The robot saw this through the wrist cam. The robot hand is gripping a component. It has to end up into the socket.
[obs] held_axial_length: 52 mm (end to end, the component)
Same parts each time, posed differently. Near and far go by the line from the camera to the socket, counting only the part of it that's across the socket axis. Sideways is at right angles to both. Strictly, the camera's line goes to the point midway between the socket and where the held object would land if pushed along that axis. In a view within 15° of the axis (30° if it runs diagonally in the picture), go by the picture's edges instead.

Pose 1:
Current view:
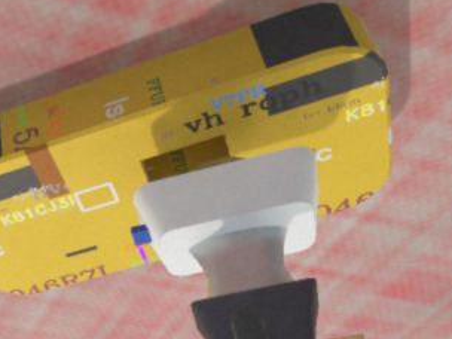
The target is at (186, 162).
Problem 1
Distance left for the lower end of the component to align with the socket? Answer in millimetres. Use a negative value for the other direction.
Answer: 4.7
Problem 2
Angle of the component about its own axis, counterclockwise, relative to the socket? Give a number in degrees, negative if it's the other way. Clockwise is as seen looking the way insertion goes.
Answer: -3
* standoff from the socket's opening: 2.8 mm

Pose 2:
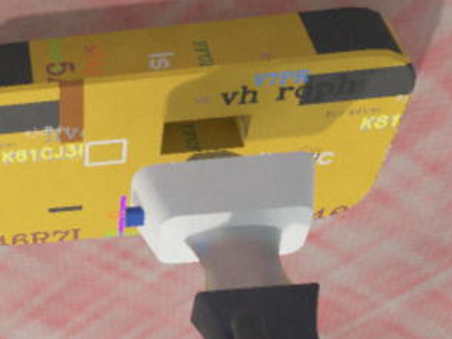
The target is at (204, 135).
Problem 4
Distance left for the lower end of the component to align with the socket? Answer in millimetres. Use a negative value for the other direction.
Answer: -0.3
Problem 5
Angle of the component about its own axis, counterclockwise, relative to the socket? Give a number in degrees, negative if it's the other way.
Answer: 0
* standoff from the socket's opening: 4.6 mm

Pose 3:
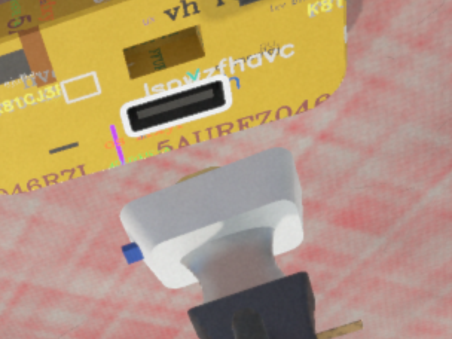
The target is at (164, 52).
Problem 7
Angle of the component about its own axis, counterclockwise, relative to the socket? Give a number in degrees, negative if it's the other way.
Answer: 6
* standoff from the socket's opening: 28.9 mm

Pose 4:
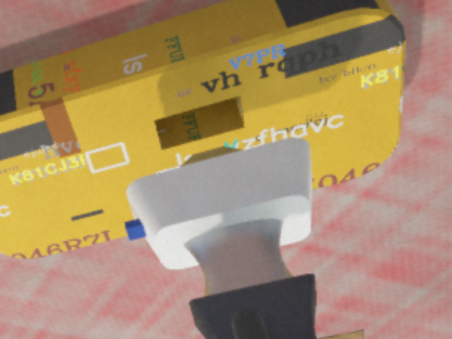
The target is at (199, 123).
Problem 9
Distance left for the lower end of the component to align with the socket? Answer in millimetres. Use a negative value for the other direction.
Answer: 0.0
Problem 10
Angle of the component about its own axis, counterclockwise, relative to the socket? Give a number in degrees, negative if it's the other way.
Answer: 0
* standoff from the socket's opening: 7.8 mm

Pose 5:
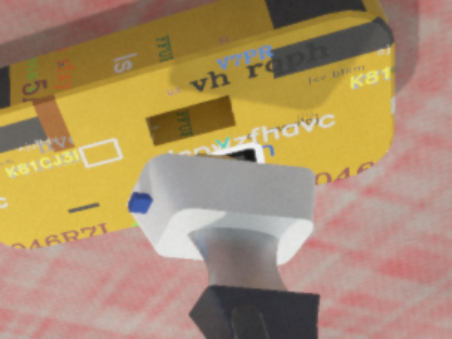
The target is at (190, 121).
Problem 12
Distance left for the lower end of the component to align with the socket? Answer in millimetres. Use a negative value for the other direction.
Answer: 1.9
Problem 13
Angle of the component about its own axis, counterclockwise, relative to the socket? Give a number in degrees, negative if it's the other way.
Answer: -32
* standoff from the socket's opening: 10.0 mm

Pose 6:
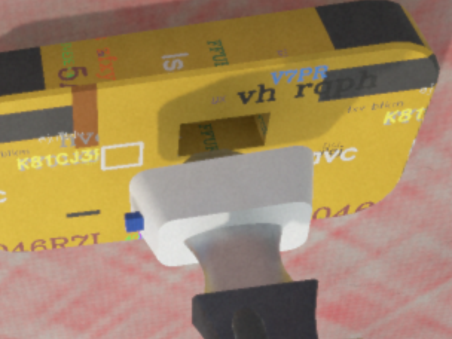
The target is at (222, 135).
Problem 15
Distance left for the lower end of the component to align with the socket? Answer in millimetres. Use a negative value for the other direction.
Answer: -3.1
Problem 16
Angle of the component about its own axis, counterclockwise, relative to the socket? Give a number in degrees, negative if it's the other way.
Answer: 3
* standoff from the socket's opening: 2.8 mm

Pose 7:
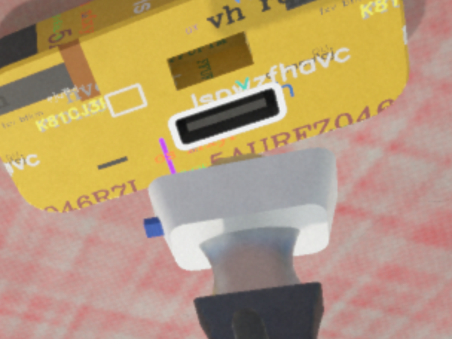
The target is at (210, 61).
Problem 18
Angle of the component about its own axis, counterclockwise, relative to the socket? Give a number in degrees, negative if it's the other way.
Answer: -5
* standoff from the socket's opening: 25.1 mm

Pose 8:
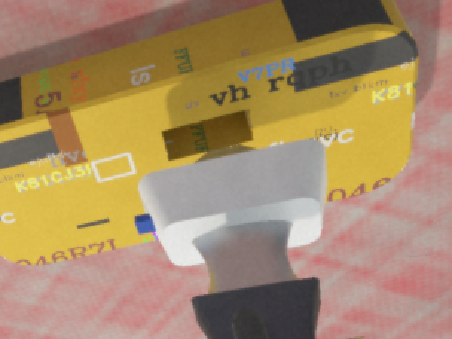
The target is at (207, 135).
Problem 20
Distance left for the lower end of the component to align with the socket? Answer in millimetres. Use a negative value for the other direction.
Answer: 2.0
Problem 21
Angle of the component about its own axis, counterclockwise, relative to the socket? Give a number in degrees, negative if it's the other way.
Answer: 0
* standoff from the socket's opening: 5.3 mm
